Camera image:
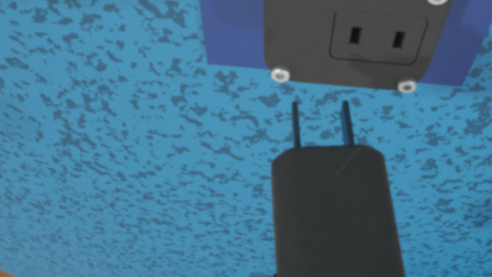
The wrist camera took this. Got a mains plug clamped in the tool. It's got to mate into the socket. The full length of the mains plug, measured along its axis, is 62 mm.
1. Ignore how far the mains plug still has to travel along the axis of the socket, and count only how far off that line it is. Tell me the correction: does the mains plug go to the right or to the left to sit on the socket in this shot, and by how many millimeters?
To the right, 15.4 millimeters
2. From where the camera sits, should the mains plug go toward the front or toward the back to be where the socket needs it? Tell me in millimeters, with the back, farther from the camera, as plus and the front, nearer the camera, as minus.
+2.5 mm
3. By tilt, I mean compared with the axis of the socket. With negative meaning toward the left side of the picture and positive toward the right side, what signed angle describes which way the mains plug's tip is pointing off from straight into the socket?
-8°
